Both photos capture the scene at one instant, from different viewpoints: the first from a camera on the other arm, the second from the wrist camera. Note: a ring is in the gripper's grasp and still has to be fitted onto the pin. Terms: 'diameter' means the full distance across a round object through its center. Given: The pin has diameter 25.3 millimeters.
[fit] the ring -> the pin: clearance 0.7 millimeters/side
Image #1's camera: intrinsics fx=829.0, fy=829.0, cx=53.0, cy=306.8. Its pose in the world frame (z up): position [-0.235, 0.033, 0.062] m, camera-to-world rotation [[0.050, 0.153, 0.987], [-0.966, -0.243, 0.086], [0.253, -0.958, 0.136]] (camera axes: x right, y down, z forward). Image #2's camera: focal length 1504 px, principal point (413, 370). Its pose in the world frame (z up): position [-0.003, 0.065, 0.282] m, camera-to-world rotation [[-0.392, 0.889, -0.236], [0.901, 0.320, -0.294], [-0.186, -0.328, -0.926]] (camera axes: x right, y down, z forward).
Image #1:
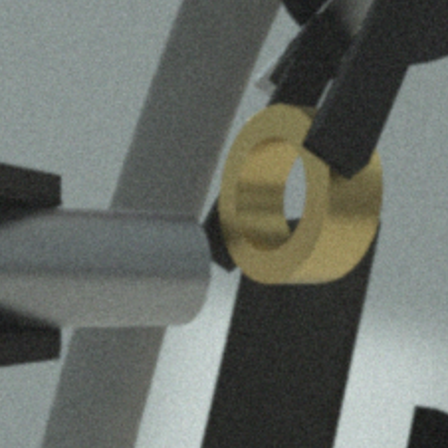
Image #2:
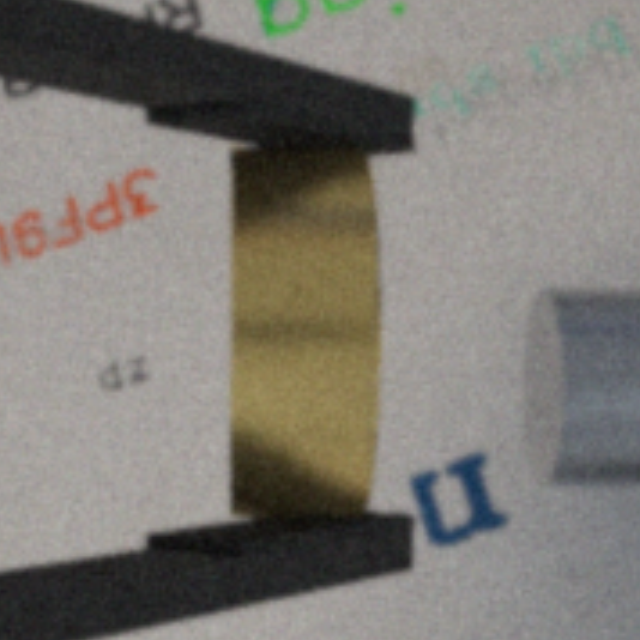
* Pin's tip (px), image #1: (180, 268)
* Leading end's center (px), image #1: (268, 194)
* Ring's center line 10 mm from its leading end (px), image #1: (302, 196)
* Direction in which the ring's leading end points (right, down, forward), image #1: [-0.93, 0.01, -0.38]
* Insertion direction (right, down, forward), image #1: [-0.93, 0.01, -0.38]
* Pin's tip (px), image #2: (541, 387)
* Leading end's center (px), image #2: (362, 332)
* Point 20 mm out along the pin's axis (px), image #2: (383, 387)
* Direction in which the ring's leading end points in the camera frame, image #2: [0.99, 0.00, 0.12]
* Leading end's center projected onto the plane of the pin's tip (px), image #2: (570, 333)
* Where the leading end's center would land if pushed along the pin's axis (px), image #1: (178, 190)
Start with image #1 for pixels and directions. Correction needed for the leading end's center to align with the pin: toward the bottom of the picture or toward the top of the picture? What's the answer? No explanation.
Down
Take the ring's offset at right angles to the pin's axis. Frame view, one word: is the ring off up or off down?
up
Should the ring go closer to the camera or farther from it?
Closer
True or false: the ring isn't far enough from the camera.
False
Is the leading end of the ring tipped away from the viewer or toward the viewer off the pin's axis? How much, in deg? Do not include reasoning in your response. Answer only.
0°
